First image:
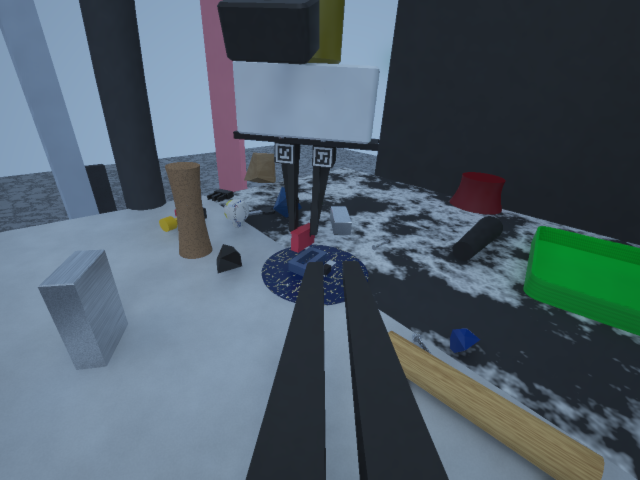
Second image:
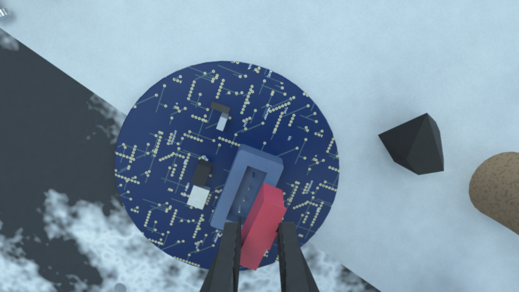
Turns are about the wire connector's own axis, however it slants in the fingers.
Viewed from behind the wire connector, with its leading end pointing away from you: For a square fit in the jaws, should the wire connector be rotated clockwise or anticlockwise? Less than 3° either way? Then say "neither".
anticlockwise
